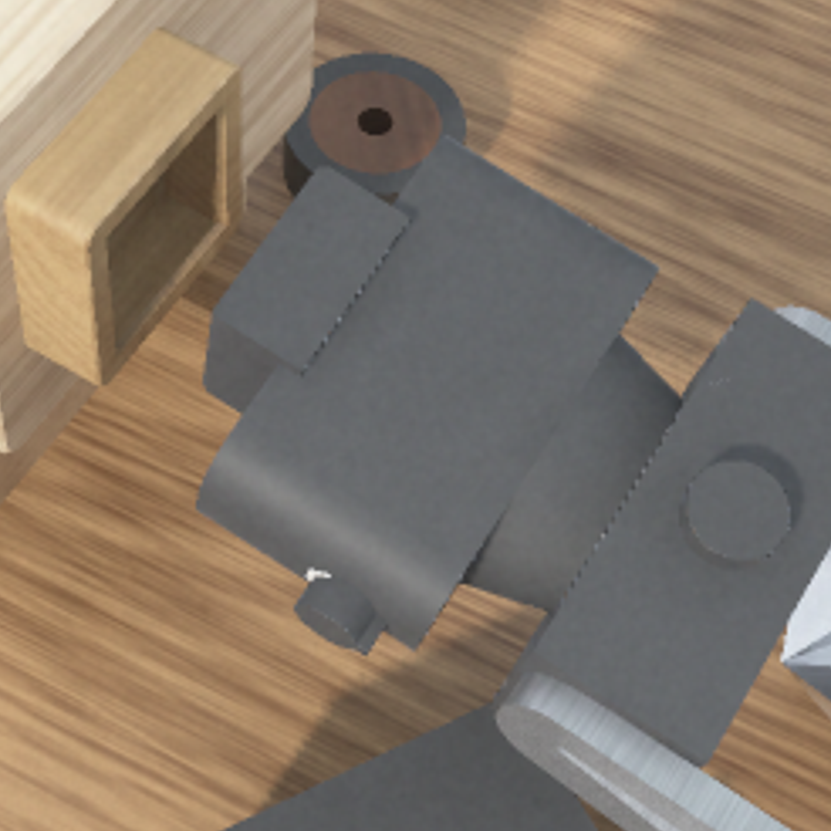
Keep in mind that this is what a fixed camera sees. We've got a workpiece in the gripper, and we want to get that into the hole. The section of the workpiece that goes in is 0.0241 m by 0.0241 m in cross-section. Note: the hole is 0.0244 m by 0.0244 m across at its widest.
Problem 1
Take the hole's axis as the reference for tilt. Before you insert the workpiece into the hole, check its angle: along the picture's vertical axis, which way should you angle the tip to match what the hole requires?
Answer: Down
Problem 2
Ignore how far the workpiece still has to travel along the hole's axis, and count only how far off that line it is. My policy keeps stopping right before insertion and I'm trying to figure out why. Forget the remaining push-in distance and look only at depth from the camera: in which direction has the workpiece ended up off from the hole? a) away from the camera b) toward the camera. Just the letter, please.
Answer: b
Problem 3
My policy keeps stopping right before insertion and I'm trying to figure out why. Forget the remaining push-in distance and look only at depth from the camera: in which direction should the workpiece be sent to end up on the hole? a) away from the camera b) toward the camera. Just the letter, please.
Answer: a
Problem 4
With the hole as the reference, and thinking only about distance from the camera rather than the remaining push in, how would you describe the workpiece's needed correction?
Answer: Further from the camera
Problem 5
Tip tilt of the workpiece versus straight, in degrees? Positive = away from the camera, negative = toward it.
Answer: -9°
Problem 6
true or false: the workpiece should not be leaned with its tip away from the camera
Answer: false
